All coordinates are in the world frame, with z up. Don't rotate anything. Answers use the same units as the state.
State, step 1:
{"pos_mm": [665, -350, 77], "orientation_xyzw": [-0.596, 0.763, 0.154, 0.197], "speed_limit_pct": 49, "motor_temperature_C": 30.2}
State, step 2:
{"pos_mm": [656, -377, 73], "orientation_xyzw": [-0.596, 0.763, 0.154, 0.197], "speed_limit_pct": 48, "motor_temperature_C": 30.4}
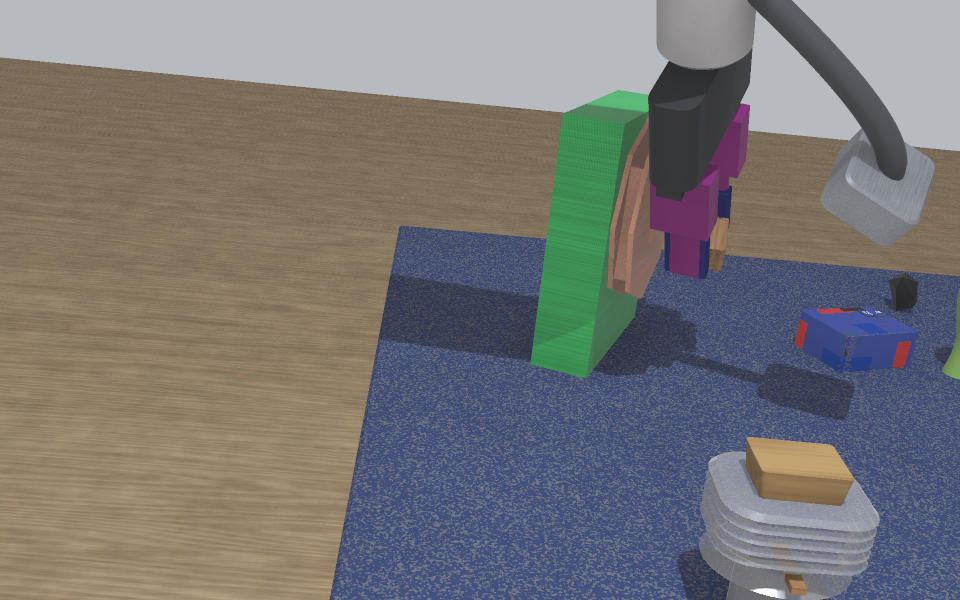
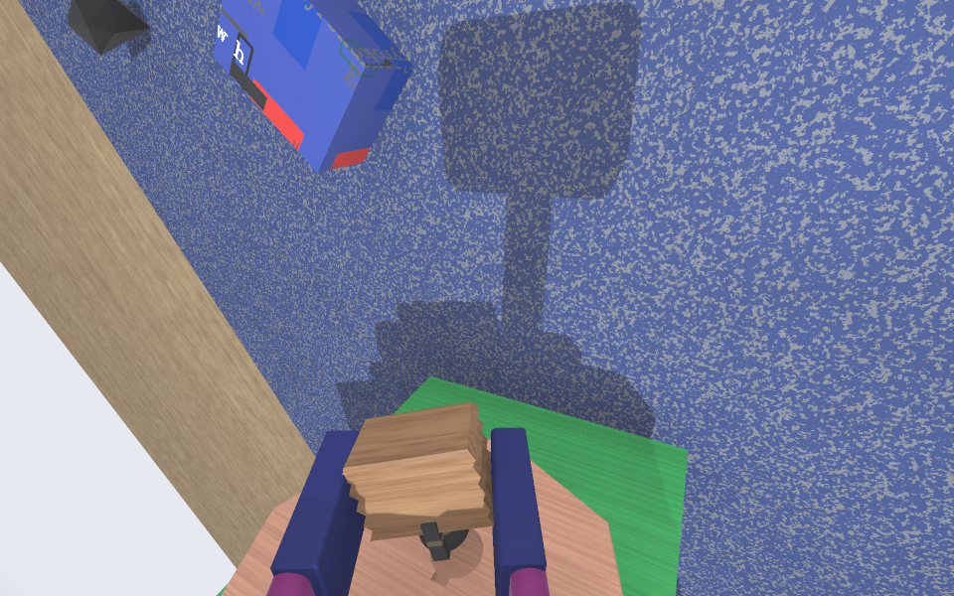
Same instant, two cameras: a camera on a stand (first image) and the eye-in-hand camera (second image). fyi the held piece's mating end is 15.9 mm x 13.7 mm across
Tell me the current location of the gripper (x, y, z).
[656, -377, 73]
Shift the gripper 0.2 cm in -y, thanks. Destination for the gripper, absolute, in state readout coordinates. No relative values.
[656, -379, 73]
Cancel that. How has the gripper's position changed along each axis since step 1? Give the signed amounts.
[-9, -27, -4]
